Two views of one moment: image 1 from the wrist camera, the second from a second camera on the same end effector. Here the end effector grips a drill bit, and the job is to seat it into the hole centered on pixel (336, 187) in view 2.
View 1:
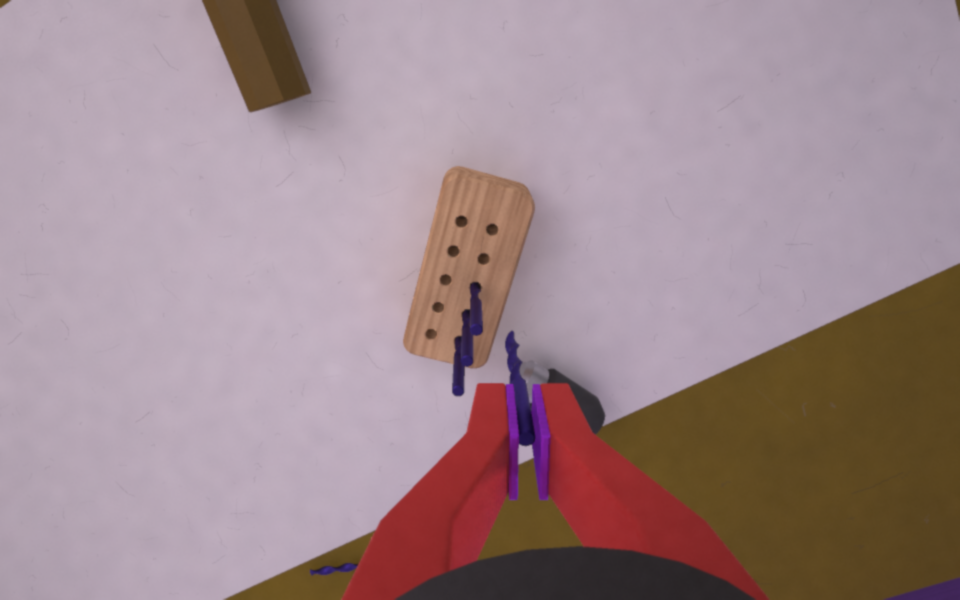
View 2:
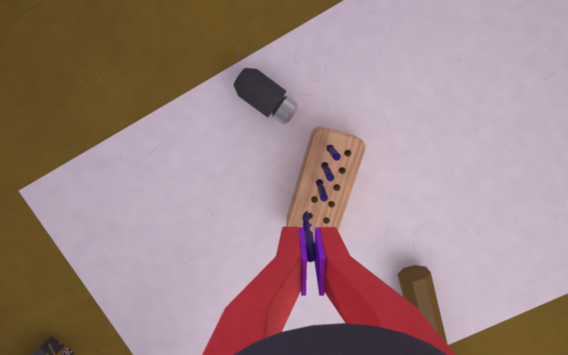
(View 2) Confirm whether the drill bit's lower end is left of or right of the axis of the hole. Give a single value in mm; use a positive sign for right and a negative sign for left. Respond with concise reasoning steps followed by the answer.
Leading end at [306, 214], hole at [336, 187]
Gap along the axis ≈ 61.2 mm
Pushed straight in, it lands at [303, 189]
Its miss has a component of 32.8 px left
Scale that way ≈ 1.39 px/mm
Offset = 32.8 / 1.39 = 23.6 mm
=> -23.6

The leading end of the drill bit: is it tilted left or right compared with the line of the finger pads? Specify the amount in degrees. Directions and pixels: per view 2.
right, 1°

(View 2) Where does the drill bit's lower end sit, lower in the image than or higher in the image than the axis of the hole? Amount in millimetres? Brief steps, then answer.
Leading end at [306, 214], hole at [336, 187]
Gap along the axis ≈ 61.2 mm
Pushed straight in, it lands at [303, 189]
Its miss has a component of 2.5 px down in the image
Scale that way ≈ 1.35 px/mm
Offset = 2.5 / 1.35 = 1.9 mm
=> lower, 1.9 mm

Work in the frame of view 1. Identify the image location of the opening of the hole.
[445, 280]

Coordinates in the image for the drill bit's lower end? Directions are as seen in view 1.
[511, 336]

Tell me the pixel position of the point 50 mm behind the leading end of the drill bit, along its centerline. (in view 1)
[523, 419]

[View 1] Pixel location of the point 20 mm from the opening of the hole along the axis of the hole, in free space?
[443, 297]

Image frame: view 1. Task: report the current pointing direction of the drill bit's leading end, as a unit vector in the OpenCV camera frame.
[-0.01, -0.38, 0.93]

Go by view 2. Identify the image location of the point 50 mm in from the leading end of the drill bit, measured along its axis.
[309, 249]

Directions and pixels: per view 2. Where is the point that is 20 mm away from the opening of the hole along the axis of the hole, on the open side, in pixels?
[340, 194]

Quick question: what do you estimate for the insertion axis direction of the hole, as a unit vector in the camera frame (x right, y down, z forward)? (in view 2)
[0.03, -0.21, 0.98]

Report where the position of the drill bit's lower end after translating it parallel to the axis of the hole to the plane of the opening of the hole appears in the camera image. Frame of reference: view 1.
[502, 275]

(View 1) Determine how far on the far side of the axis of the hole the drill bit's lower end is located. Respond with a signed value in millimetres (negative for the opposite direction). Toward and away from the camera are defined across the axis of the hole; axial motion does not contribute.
-1.6
